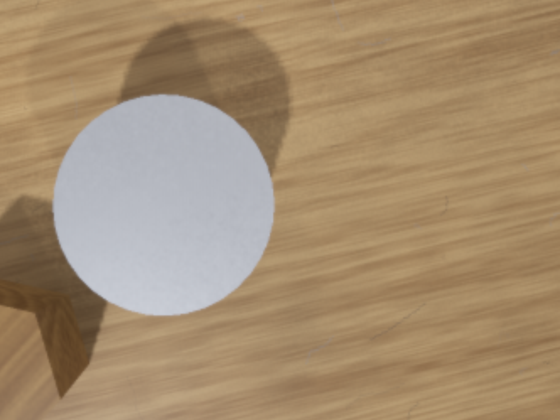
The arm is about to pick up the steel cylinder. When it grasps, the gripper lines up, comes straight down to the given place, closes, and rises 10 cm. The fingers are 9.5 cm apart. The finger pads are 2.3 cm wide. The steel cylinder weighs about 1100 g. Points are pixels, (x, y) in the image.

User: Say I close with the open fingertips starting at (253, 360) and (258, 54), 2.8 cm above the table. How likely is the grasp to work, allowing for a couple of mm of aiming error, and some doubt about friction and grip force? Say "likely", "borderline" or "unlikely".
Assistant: unlikely
